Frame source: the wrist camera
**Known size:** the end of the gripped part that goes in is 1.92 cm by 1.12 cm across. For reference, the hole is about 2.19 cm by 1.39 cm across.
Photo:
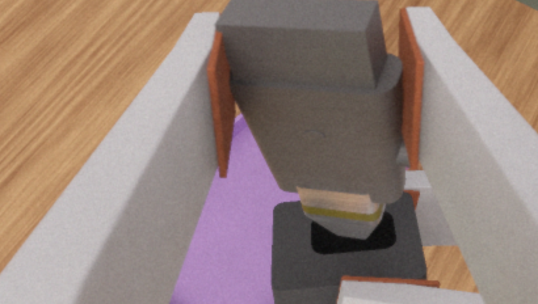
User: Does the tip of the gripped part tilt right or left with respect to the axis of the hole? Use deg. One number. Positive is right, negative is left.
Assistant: 6.5
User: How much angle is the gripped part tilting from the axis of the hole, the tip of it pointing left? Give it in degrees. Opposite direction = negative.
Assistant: -6.5
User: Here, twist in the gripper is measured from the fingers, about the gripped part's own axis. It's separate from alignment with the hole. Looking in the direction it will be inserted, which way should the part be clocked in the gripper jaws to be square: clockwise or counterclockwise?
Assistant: Counterclockwise
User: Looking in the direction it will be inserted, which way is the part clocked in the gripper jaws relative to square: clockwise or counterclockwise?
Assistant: Clockwise
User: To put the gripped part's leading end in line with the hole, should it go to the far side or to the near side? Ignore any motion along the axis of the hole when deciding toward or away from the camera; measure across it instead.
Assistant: Far side
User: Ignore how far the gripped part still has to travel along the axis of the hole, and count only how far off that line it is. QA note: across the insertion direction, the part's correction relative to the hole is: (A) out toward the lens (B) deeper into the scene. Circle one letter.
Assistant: B
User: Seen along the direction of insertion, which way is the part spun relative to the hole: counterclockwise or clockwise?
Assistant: It's spun clockwise.
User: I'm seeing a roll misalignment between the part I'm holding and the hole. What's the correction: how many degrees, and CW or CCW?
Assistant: 20.9° CCW
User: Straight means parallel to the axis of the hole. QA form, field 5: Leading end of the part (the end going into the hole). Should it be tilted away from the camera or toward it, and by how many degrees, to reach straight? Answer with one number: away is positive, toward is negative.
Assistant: -7.6°
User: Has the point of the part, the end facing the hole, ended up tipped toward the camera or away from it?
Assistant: Away from it
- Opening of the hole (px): (353, 231)
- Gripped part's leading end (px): (353, 229)
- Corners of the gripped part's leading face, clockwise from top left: (340, 219), (372, 223), (367, 239), (334, 235)
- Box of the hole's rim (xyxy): [310, 210, 396, 254]
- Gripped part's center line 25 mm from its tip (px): (335, 163)
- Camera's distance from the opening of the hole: 18.6 cm
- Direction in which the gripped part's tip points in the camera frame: [0.16, 0.73, 0.66]
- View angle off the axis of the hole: 44.3°
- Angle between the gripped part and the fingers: 78.6°
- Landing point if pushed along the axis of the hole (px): (354, 245)
